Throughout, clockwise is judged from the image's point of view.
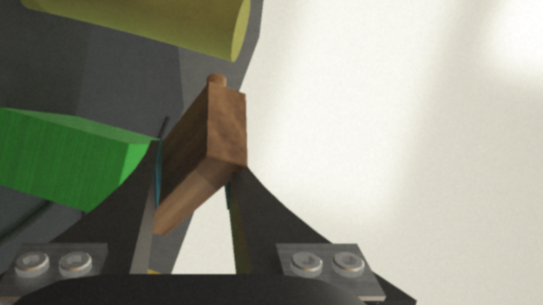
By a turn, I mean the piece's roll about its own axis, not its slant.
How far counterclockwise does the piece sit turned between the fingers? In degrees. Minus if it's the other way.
-24
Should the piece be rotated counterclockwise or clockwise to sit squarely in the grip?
counterclockwise
